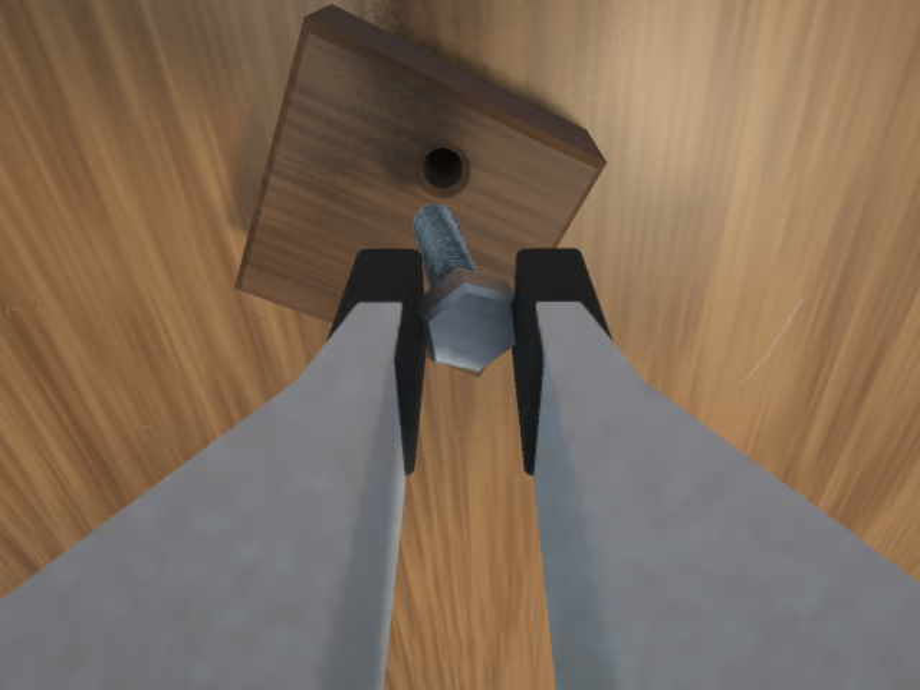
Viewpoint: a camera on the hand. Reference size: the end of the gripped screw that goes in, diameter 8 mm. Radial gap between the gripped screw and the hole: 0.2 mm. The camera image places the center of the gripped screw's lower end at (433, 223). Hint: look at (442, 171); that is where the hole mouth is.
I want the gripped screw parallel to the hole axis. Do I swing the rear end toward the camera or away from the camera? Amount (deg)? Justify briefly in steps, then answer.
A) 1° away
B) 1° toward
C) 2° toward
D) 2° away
Tip at (433, 223)
30 mm back along its center line: (463, 305)
If it were straight, that would be at (423, 308)
The difference has a component of 6.0 px toward the camera
At about 6.09 px/mm, that's 6.0 / 6.09 = 1.0 mm
Its rear end leans asin(1.0 / 30) = 2° that way, so its tip points away from the camera
=> D
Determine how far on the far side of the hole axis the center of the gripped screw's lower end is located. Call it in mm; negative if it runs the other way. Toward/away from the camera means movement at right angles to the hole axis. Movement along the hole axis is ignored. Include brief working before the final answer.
Tip at (433, 223), hole at (442, 171)
Gap along the axis ≈ 17.0 mm
Pushed straight in, it lands at (437, 190)
Its miss has a component of 20.0 px away from the camera
Scale that way ≈ 4.78 px/mm
Offset = 20.0 / 4.78 = 4.2 mm
=> +4.2
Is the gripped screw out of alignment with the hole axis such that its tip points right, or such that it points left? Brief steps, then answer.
Tip at (433, 223)
30 mm back along its center line: (463, 305)
If it were straight, that would be at (423, 308)
The difference has a component of 38.9 px right
At about 7.1 px/mm, that's 38.9 / 7.1 = 5.5 mm
Its rear end leans asin(5.5 / 30) = 11° that way, so its tip points left
=> Left
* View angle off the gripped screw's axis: 24°
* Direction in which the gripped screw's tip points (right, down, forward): [-0.17, -0.56, 0.81]
